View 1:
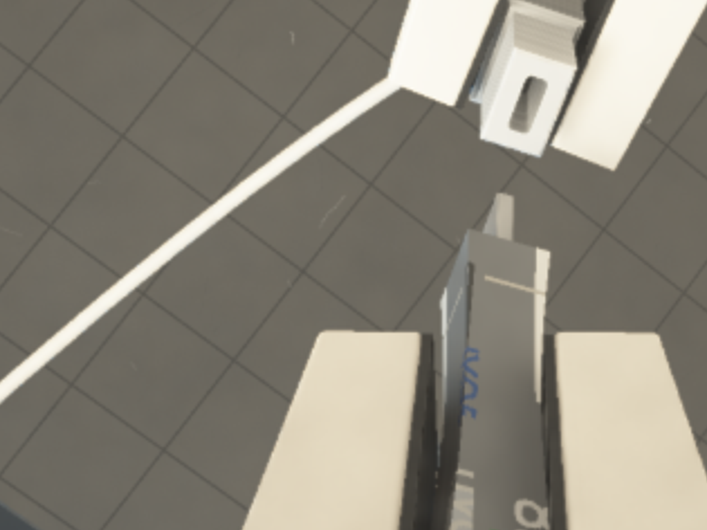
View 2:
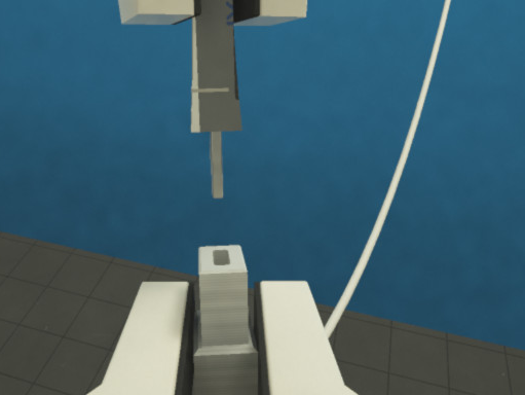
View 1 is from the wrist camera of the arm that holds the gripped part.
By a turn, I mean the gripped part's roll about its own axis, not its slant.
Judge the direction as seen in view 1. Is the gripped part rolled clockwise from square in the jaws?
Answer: Yes
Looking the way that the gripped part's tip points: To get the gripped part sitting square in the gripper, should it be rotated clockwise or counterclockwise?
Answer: Counterclockwise
